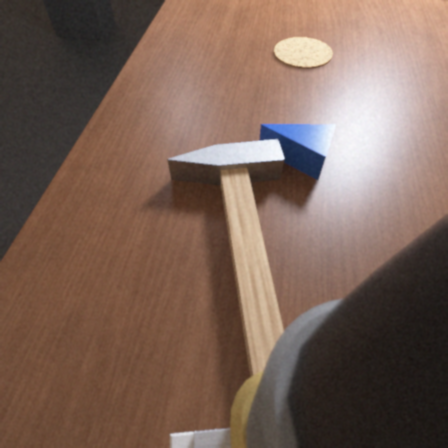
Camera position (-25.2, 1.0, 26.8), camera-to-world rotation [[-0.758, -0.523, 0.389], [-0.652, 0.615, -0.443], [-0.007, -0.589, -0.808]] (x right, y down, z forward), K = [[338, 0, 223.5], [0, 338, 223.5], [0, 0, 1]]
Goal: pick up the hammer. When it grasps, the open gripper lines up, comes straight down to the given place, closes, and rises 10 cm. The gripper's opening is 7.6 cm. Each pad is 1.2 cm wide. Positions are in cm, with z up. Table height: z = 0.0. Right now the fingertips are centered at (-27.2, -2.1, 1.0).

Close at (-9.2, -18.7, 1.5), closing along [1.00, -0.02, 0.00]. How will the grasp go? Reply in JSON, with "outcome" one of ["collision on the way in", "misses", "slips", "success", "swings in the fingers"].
{"outcome": "success"}
